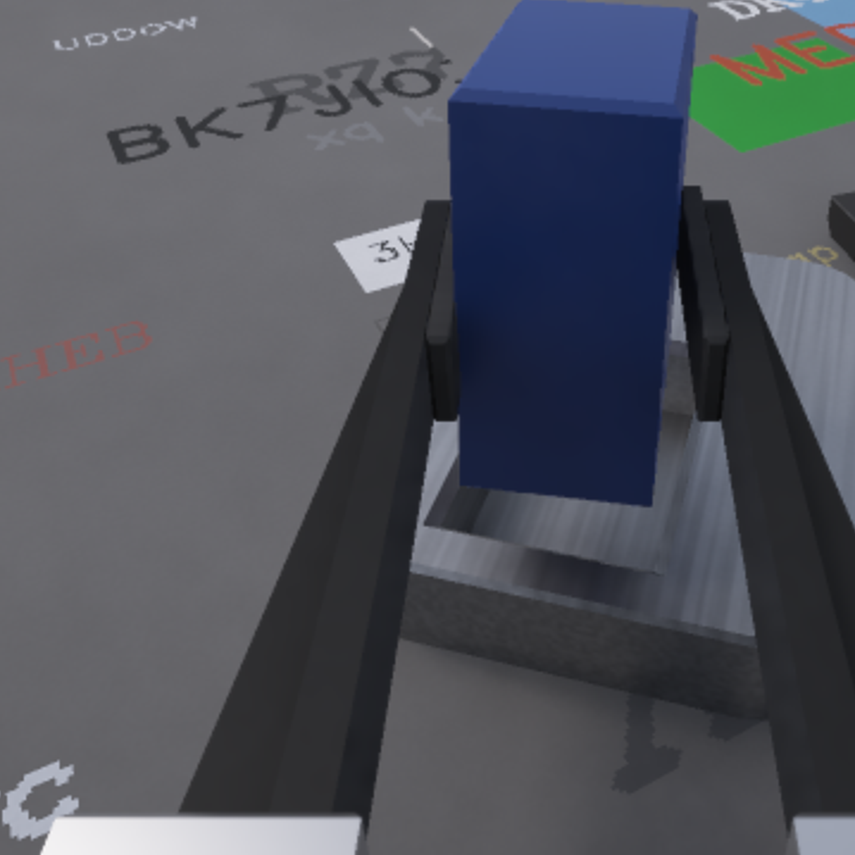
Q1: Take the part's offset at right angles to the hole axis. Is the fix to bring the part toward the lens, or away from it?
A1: Away from the lens, 5.6 mm.

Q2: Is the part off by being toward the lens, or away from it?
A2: Toward the lens, 5.6 mm.

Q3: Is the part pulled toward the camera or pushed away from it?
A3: pulled

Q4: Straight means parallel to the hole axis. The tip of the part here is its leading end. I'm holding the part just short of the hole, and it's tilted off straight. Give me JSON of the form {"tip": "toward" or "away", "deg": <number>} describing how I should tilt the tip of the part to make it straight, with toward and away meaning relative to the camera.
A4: {"tip": "away", "deg": 6}

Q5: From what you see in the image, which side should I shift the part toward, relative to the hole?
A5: The right

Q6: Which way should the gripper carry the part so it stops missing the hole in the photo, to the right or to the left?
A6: It should carry it to the right.

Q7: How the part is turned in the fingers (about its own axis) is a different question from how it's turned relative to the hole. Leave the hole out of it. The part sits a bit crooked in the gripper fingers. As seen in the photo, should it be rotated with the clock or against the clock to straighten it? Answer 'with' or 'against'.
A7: against

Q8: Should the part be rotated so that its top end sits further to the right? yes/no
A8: no

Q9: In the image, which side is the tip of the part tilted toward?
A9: Left

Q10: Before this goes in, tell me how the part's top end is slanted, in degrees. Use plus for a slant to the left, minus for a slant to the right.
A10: -2°

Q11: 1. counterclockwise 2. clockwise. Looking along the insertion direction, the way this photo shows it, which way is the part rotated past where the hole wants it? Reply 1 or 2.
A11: 1

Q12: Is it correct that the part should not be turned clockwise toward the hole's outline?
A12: No
